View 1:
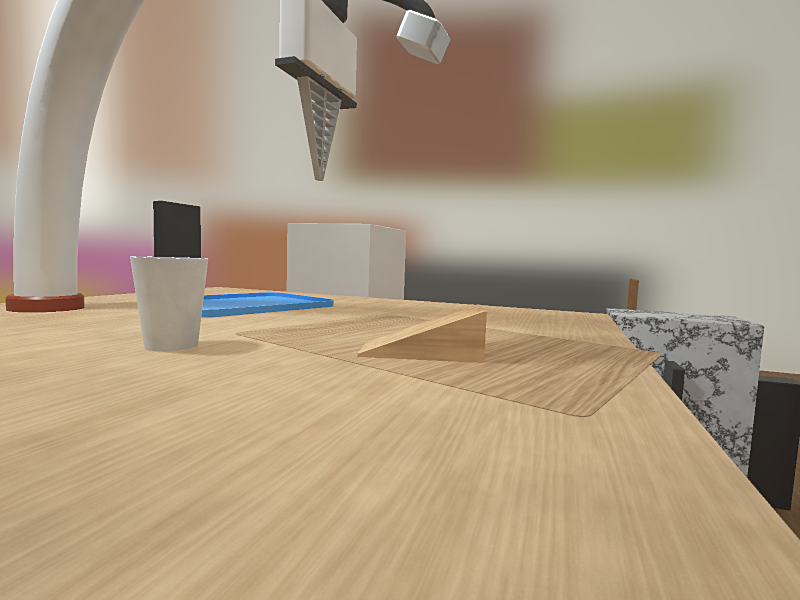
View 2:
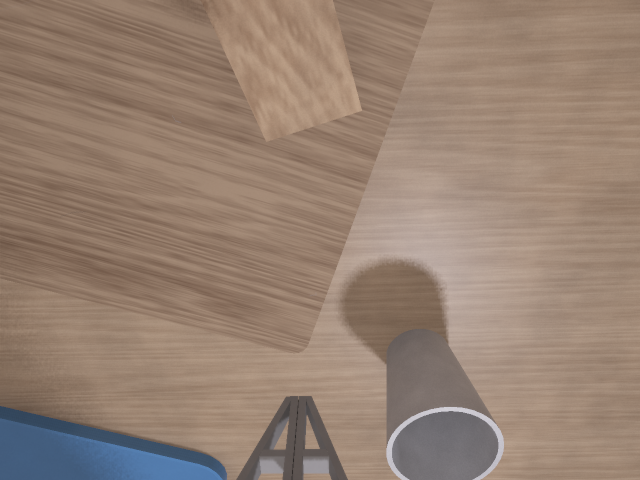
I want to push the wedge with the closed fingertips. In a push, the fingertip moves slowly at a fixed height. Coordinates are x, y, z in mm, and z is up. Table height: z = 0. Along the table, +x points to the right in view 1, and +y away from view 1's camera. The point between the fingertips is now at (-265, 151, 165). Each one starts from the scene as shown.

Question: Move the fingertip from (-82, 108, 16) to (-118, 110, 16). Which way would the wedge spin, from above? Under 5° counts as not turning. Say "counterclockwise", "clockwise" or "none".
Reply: clockwise

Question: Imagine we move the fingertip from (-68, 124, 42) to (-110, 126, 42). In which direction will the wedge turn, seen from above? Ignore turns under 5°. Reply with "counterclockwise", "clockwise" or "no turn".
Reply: no turn

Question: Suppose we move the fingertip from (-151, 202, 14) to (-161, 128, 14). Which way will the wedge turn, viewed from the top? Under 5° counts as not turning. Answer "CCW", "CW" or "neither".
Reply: CCW

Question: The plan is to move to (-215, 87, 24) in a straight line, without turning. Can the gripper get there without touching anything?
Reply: Yes.

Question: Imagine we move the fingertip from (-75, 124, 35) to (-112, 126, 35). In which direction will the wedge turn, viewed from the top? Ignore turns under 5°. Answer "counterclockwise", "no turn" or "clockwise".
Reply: no turn

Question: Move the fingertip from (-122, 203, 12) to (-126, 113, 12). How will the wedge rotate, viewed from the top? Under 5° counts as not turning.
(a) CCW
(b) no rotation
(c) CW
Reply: c

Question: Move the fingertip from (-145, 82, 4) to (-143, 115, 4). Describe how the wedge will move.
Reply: It slides along with almost no turn.

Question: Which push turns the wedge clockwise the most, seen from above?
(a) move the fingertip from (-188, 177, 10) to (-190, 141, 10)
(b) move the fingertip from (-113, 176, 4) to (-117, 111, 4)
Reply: (b)
